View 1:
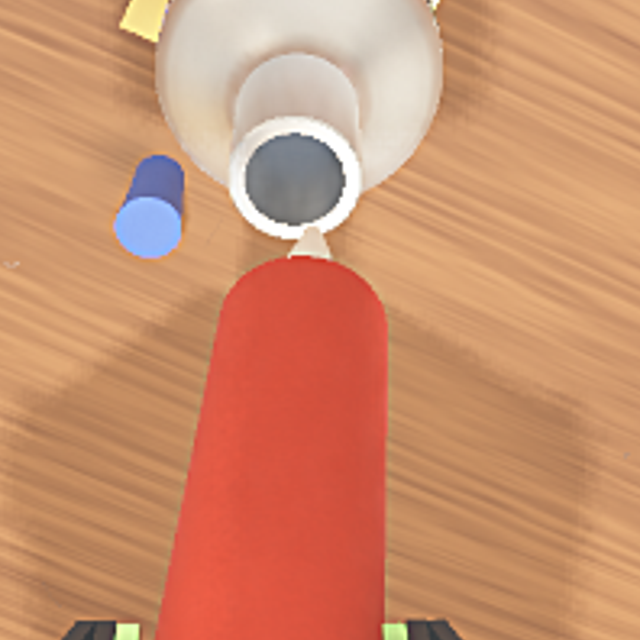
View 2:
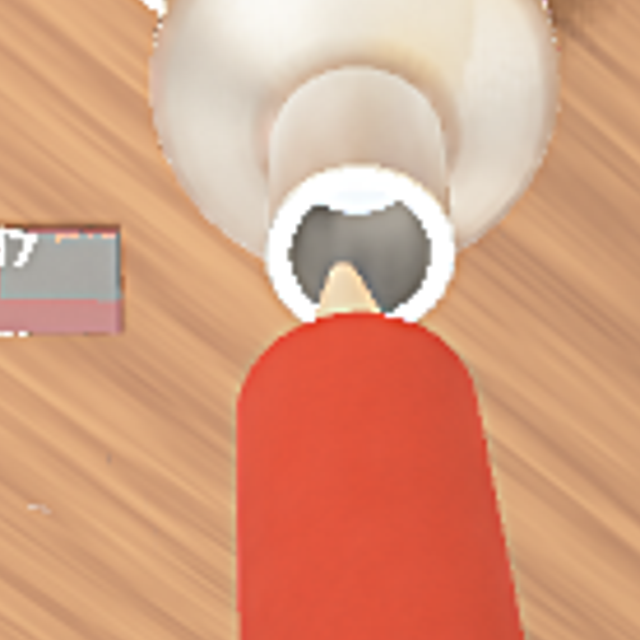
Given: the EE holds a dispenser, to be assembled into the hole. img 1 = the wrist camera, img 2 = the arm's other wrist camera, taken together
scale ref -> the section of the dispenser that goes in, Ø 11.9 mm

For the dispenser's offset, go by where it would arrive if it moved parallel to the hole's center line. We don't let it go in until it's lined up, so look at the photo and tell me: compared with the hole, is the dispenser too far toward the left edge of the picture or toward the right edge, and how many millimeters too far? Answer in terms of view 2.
Toward the left edge, 1.6 mm
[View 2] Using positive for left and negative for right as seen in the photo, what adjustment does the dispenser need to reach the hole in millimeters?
-1.6 mm
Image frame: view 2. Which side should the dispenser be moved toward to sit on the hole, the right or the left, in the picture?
right
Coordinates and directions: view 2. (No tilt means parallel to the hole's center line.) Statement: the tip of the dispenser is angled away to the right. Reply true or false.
false
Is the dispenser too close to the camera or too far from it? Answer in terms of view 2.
Too close
